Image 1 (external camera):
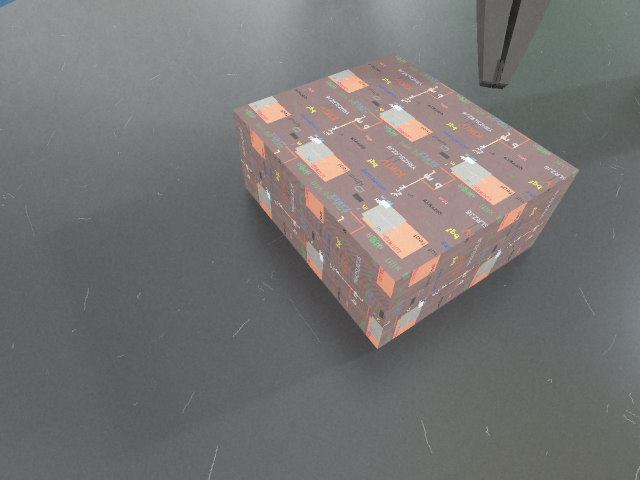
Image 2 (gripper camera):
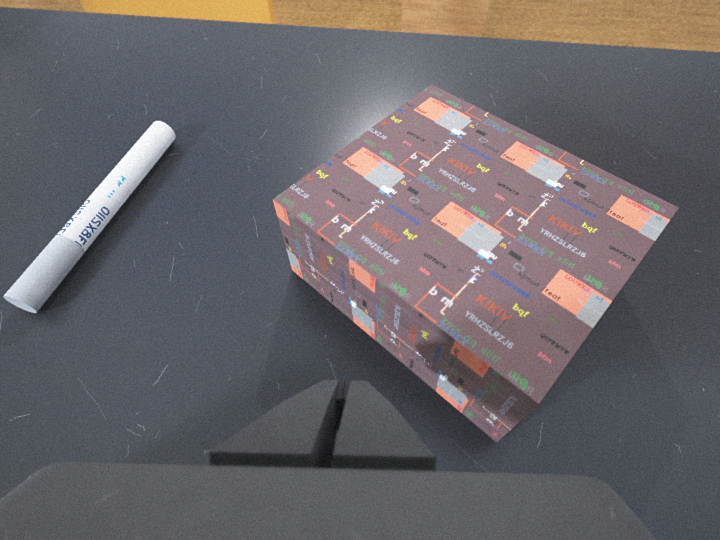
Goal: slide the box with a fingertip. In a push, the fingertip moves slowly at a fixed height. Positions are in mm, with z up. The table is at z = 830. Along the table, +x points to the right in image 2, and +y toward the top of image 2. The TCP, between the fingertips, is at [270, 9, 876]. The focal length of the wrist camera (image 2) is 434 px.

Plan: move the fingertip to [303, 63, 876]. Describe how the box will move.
It slides along with almost no turn.

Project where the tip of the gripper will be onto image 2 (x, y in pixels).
[426, 269]

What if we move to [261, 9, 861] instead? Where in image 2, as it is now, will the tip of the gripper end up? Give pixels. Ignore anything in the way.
[324, 408]

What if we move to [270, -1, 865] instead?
[346, 434]
